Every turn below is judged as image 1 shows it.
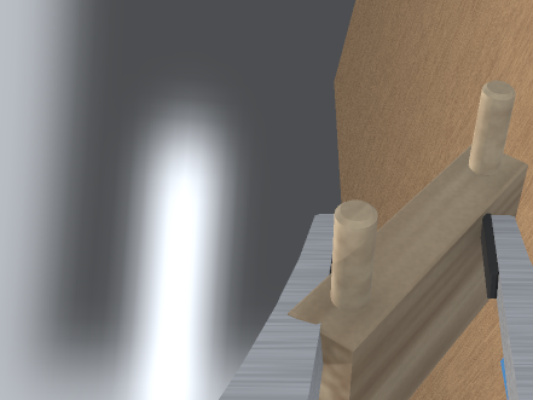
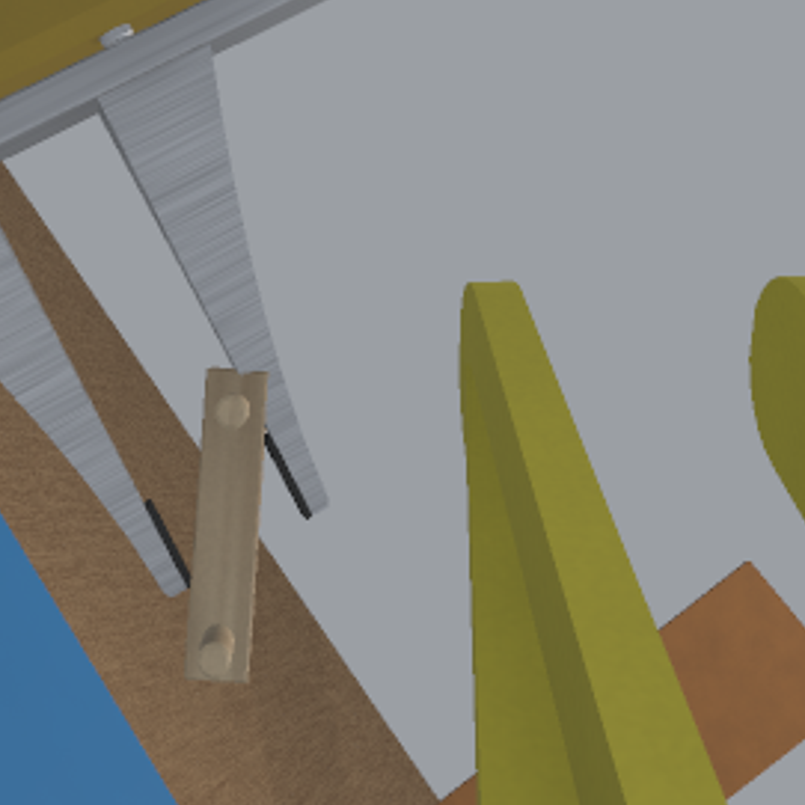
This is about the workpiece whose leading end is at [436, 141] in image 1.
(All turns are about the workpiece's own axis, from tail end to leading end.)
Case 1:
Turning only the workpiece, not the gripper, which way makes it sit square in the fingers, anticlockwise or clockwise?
anticlockwise
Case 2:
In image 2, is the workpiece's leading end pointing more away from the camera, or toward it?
toward
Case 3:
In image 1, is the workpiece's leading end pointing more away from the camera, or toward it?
toward
